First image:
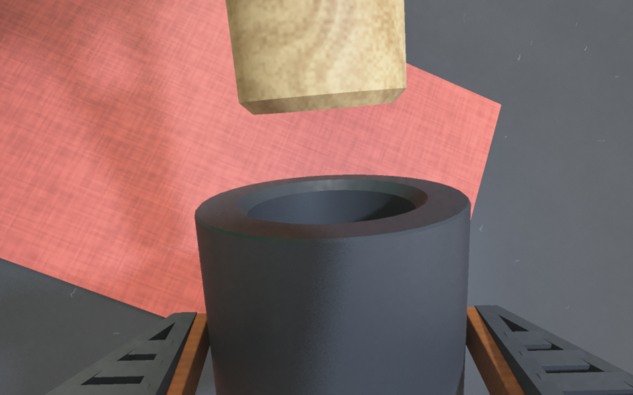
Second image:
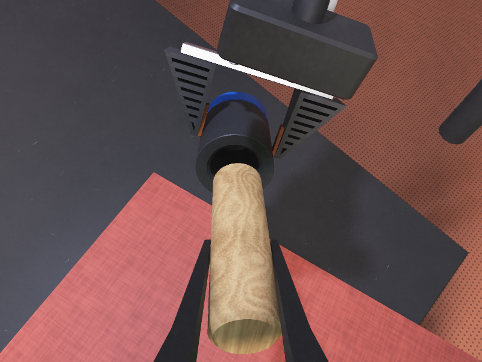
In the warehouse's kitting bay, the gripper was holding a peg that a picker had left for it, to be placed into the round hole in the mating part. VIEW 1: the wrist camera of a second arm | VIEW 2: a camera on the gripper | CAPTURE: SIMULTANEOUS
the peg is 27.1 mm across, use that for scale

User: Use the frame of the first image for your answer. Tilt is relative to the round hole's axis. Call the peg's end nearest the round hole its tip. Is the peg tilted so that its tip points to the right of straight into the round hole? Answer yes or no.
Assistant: yes
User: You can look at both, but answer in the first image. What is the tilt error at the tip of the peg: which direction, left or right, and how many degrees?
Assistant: Right, 2°
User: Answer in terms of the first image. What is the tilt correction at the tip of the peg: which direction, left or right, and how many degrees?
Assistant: Left, 2°
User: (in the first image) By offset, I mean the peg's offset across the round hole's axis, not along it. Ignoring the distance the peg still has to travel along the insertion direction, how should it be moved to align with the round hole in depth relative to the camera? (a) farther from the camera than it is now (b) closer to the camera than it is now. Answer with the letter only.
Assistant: a
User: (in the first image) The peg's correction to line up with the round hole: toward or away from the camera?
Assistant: Away
